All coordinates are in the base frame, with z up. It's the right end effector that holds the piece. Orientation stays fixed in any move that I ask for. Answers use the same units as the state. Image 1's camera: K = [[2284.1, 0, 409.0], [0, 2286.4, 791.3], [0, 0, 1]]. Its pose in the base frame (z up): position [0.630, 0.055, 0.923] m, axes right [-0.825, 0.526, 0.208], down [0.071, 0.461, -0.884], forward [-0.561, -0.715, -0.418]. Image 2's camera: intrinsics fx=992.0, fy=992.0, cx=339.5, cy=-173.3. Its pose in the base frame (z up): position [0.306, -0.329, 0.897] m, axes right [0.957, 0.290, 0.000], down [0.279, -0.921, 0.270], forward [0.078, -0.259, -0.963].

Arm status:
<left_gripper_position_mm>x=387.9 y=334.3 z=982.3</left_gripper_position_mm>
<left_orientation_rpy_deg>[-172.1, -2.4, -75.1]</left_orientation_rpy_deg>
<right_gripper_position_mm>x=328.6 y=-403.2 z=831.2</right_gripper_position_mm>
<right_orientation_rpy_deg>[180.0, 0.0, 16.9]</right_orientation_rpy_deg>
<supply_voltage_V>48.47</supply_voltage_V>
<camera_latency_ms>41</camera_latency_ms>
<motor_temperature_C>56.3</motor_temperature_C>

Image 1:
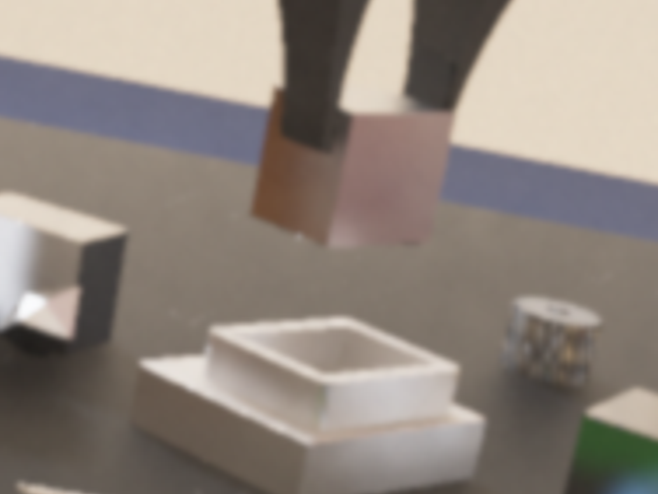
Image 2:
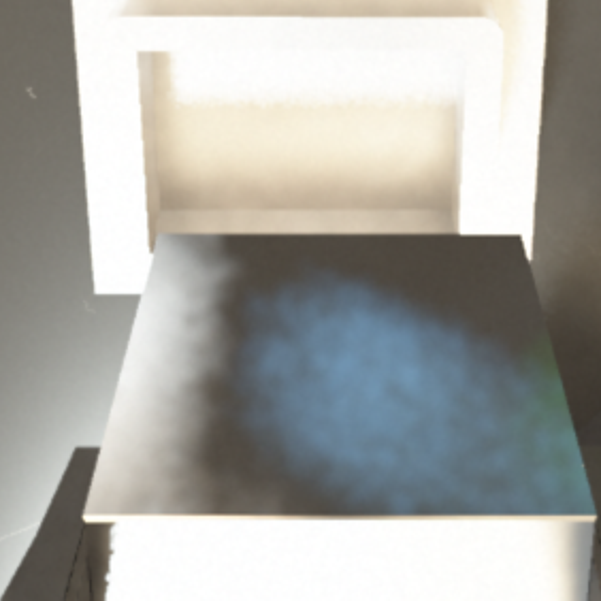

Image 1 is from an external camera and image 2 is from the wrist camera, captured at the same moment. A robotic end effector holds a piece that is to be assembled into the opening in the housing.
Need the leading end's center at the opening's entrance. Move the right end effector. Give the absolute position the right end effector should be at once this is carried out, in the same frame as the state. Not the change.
x=323.3 y=-402.7 z=802.3

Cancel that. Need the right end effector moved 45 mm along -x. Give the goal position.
x=283.6 y=-403.2 z=831.2
